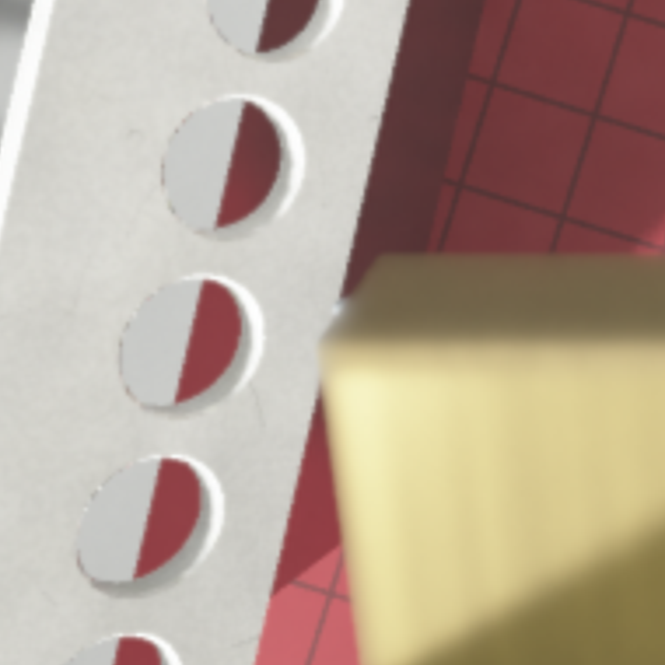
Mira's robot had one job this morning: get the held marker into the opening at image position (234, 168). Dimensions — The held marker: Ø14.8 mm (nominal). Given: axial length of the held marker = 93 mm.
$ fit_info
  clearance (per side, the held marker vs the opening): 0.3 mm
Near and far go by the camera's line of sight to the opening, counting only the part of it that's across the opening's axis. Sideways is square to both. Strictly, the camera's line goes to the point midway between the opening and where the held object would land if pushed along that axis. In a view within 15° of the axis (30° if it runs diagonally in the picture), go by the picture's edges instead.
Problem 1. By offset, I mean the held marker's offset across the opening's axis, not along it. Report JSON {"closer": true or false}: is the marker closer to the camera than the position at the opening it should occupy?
{"closer": false}
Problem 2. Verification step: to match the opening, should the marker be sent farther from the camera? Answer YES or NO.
NO
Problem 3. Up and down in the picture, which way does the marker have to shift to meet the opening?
Up
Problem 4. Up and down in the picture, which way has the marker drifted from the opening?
Down
